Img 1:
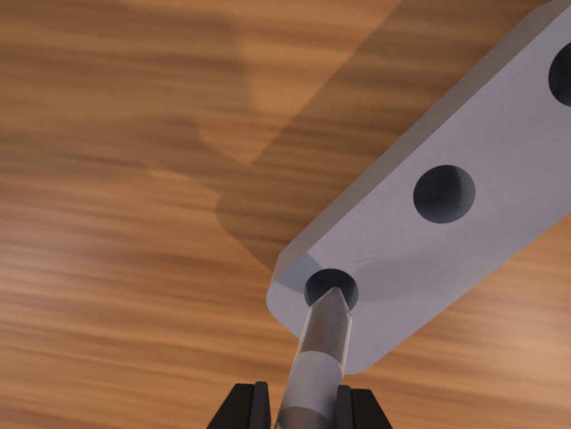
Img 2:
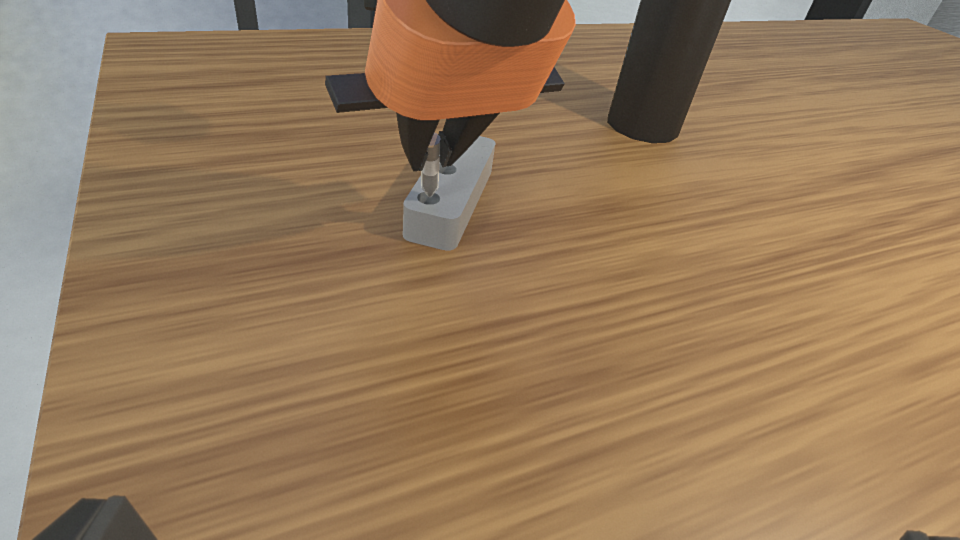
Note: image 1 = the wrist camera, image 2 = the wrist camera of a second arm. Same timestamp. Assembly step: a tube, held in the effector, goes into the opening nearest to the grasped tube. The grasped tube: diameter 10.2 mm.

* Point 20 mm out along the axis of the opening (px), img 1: (332, 339)
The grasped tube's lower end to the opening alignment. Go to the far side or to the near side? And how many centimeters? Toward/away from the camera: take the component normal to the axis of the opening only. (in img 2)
0.2 cm to the near side
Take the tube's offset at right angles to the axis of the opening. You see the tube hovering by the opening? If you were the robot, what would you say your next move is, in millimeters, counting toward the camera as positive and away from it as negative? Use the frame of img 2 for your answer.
+2 mm
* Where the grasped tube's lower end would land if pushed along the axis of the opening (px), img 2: (429, 196)
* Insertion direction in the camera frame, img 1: [0.09, -0.28, 0.96]
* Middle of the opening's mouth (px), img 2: (428, 198)
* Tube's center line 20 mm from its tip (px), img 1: (321, 353)
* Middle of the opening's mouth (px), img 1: (331, 293)
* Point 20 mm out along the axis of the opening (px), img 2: (430, 169)
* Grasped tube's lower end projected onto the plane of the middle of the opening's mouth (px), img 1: (335, 289)
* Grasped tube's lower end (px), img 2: (429, 195)
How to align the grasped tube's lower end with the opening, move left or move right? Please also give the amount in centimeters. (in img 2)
0.1 cm left
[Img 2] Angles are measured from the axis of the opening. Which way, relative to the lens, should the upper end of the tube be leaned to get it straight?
Away from the lens
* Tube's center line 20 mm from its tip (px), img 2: (430, 173)
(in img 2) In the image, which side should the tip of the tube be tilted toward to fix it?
Left
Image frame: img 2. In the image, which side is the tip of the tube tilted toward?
Right
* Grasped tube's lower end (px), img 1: (335, 290)
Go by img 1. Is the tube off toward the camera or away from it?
toward
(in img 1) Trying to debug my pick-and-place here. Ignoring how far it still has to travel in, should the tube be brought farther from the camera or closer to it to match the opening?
Farther
